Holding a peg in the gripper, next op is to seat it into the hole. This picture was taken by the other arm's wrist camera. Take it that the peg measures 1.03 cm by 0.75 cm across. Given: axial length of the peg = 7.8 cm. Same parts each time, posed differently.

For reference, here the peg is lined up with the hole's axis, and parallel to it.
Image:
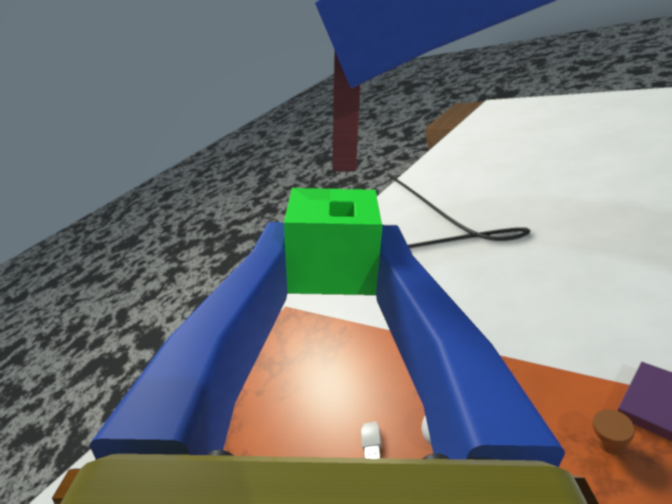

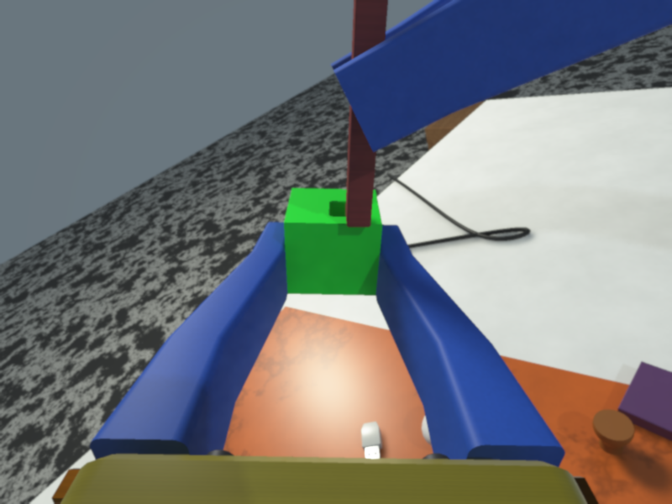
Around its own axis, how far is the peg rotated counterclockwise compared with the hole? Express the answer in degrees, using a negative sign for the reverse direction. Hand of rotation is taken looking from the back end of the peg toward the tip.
+1
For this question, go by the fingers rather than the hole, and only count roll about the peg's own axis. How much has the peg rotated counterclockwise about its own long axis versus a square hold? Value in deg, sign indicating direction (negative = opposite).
-2
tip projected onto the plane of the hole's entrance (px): [357, 222]
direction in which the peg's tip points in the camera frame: [-0.02, 0.84, 0.54]

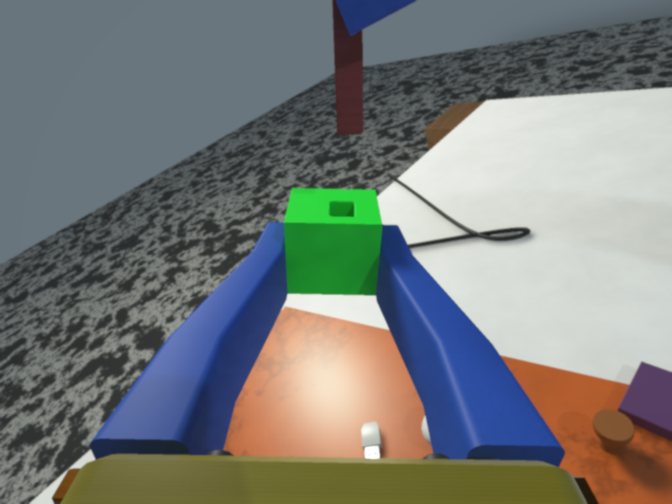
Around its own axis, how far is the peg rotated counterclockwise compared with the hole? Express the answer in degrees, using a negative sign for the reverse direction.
0
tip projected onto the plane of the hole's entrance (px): [346, 215]
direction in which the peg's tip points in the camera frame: [0.04, 0.89, 0.45]

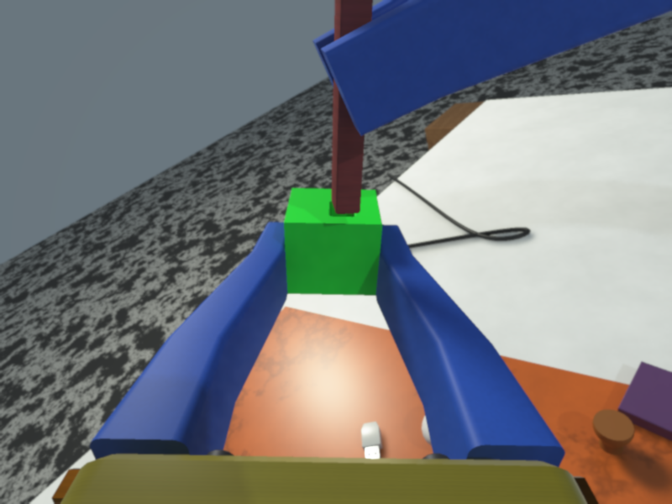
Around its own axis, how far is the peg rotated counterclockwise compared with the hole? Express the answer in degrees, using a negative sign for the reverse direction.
+9
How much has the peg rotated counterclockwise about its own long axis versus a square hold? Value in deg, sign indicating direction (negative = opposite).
0
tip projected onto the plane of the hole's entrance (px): [344, 224]
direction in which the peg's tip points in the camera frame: [-0.02, 0.84, 0.54]

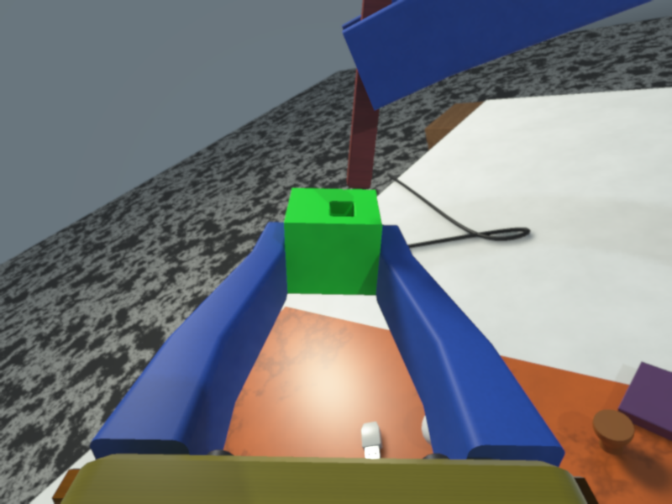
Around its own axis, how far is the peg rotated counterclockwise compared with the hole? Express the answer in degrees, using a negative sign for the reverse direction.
0
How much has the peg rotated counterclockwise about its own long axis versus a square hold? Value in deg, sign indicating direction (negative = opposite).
0
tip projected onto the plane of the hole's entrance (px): [356, 210]
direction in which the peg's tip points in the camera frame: [-0.08, 0.92, 0.38]
